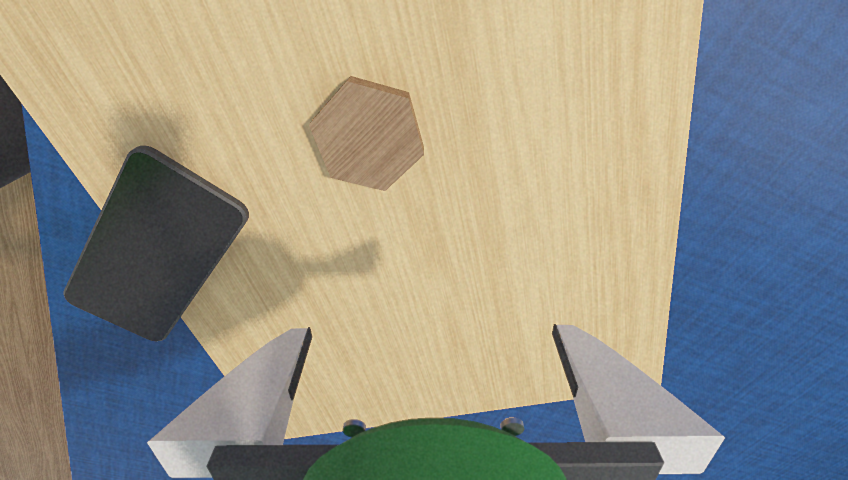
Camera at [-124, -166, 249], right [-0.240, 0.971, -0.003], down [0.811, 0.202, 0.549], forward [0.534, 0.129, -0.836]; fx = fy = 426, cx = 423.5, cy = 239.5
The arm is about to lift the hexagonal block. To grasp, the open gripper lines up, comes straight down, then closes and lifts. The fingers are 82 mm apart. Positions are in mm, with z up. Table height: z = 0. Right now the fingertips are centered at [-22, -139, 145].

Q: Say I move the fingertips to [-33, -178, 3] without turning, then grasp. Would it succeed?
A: Yes

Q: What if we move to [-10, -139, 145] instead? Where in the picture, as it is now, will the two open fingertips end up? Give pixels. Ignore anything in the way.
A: [308, 355] and [538, 353]

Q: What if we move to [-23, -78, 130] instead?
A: [479, 328] and [692, 325]

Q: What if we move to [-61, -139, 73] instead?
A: [357, 148] and [547, 144]

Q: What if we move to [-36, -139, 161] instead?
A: [304, 339] and [587, 335]

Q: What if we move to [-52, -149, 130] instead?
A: [299, 229] and [549, 225]

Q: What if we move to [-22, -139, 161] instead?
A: [300, 369] and [565, 366]

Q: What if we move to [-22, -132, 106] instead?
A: [348, 266] and [544, 263]

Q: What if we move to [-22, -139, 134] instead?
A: [318, 309] and [544, 306]
